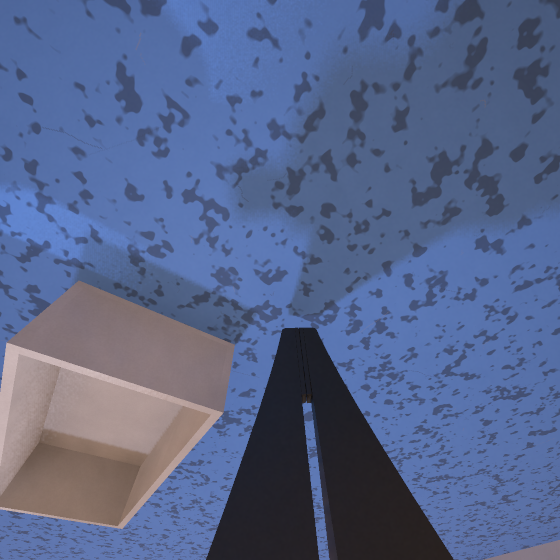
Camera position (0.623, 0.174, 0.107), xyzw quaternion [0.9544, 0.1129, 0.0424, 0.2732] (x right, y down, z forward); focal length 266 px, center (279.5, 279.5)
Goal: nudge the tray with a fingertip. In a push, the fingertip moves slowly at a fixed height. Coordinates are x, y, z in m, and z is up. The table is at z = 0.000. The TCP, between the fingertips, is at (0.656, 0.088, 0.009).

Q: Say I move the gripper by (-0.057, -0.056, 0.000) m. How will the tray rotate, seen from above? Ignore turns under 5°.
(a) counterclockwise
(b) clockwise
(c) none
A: c

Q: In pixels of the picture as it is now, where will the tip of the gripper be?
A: (175, 385)

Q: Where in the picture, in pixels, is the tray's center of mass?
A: (109, 419)

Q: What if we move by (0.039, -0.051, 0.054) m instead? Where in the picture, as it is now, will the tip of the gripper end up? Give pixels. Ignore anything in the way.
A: (361, 513)
